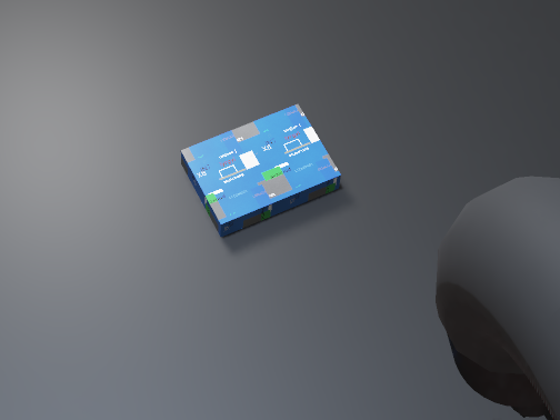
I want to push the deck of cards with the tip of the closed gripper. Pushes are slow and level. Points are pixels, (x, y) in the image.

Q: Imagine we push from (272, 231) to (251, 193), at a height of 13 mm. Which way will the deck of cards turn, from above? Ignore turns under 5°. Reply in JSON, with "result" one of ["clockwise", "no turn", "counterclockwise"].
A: {"result": "clockwise"}
